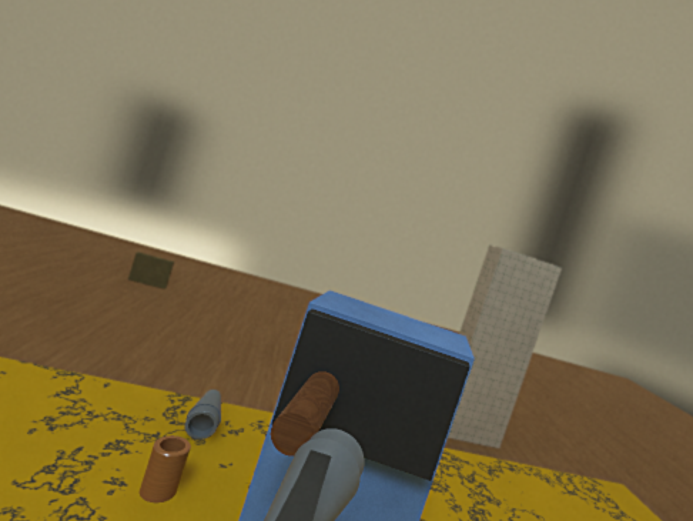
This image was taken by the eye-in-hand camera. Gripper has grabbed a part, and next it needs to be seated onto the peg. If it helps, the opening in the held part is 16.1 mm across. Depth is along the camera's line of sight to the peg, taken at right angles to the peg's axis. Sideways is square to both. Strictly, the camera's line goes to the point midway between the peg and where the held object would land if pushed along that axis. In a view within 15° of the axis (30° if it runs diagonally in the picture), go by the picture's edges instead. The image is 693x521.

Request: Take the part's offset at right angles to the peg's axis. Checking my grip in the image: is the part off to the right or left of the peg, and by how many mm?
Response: Right, 17 mm

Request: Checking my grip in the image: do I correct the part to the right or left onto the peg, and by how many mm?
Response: Left, 17 mm

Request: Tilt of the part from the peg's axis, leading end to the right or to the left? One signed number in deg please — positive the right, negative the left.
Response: 6
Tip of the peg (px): [292, 434]
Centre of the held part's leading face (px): [334, 458]
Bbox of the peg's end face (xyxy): [270, 412, 313, 456]
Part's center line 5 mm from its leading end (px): [329, 467]
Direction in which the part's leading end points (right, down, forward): [0.18, -0.06, 0.98]
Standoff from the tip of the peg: 7 mm
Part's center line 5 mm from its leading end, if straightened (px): [331, 466]
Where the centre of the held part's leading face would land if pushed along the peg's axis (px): [339, 447]
